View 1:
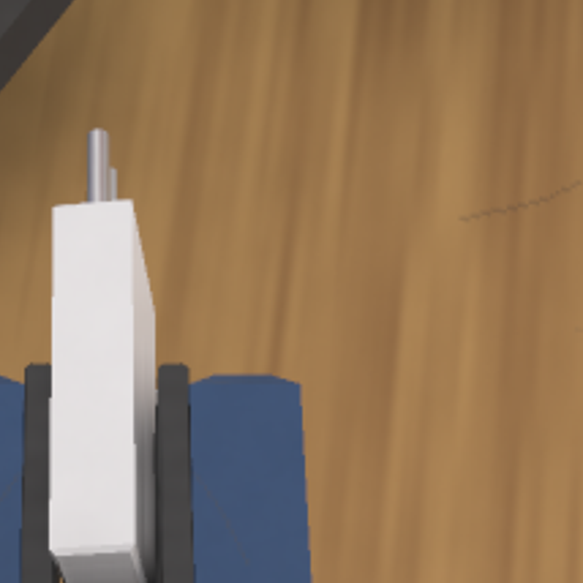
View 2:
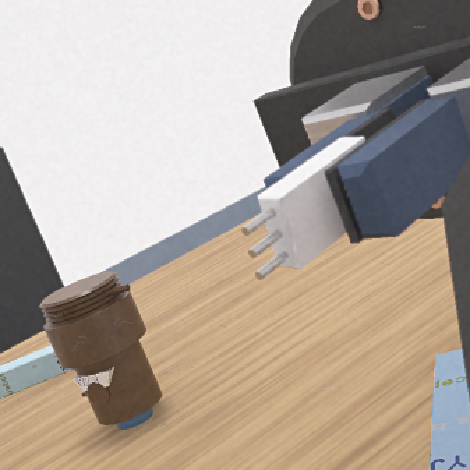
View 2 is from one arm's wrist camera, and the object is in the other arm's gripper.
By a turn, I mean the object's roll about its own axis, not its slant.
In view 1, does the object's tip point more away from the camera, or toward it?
Away
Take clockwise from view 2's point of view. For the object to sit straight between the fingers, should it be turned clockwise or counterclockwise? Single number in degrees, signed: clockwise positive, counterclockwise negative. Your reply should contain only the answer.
-8
